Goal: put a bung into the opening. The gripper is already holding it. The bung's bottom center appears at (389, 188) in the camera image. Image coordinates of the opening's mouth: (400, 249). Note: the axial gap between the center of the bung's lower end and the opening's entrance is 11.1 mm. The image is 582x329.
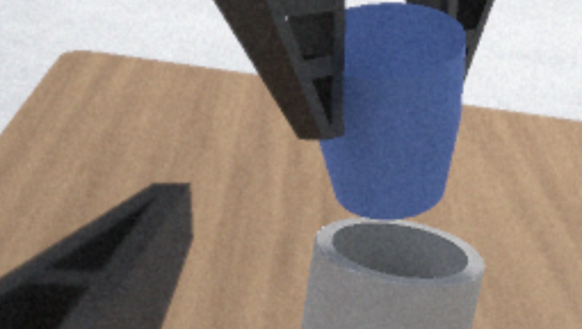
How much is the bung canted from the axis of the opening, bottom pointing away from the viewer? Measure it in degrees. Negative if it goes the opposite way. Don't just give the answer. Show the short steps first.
If it were straight, the bung would be seen about 71° from end-on
It's seen about 56° from end-on
Its rear end leans 71 - 56 = 15° toward the viewer, so its bottom points away from the viewer
So: 15

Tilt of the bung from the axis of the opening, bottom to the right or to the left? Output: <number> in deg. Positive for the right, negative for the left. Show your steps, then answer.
Bottom at (389, 188)
20 mm back along its center line: (385, 68)
If it were straight, that would be at (412, 57)
The difference has a component of 24.2 px to the left
At about 7.09 px/mm, that's 24.2 / 7.09 = 3.4 mm
Its rear end leans asin(3.4 / 20) = 10° that way, so its bottom points to the right
So: 10

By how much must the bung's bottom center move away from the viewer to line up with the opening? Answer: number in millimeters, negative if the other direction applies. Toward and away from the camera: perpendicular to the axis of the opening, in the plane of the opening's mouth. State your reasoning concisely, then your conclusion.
Bottom at (389, 188), opening at (400, 249)
Gap along the axis ≈ 11.1 mm
Pushed straight in, it lands at (377, 256)
Its miss has a component of 11.3 px toward the viewer
Scale that way ≈ 2.41 px/mm
Offset = 11.3 / 2.41 = 4.7 mm
So: 4.7
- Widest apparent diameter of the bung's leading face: 110 px
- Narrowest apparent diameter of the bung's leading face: 61 px
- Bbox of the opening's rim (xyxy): [332, 222, 468, 278]
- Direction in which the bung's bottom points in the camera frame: [0.05, 0.79, 0.61]
